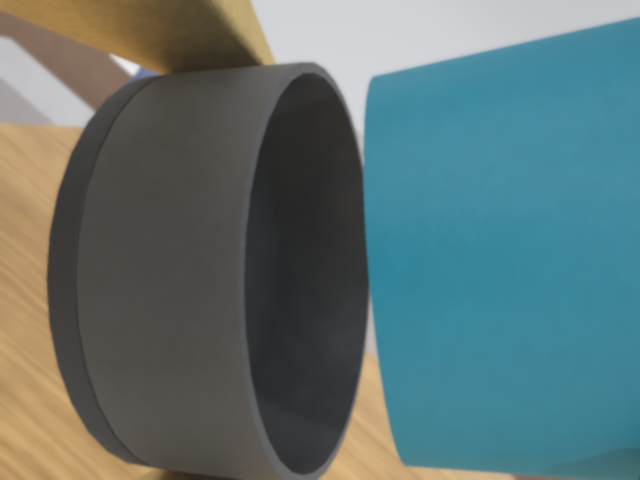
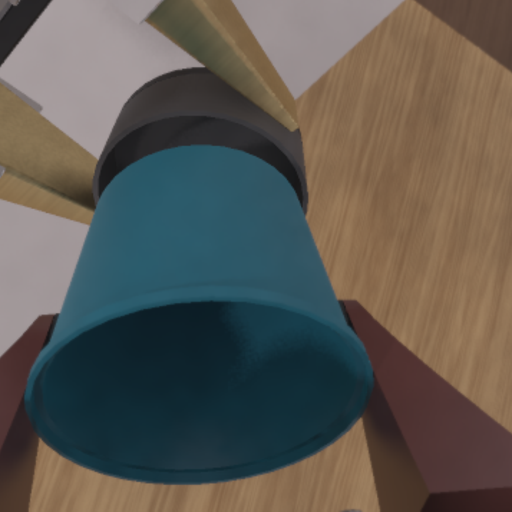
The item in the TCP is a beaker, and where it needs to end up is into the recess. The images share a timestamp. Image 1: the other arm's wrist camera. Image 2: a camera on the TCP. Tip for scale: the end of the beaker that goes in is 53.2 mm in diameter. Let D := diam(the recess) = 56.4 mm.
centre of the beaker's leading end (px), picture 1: [396, 267]
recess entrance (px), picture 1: [325, 270]
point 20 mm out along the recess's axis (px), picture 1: [465, 273]
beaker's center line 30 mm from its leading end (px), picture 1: [624, 249]
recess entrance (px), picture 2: [200, 202]
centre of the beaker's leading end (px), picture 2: [199, 229]
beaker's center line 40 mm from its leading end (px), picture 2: [203, 375]
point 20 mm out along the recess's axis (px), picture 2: [191, 257]
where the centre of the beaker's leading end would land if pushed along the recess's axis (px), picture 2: [203, 202]
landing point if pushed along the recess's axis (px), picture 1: [326, 266]

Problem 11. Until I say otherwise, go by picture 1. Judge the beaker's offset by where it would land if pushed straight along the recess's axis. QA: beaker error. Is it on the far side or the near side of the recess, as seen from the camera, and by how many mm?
Far side, 1 mm

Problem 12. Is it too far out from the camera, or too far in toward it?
Too far out from the camera, 1 mm.

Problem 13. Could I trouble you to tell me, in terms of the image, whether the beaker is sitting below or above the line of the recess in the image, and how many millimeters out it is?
Above, 1 mm

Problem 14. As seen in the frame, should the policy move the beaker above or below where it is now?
Below

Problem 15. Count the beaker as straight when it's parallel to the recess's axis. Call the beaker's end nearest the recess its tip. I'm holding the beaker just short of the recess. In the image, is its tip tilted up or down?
Down

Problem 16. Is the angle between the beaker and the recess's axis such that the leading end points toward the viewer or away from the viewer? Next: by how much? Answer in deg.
toward, 5°

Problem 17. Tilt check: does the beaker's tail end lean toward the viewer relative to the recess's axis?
no

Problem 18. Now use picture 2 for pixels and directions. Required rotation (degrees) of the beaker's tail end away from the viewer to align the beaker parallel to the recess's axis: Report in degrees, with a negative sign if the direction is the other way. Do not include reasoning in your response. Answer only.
+1

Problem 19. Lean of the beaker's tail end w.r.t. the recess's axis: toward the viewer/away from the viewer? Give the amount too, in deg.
toward, 1°
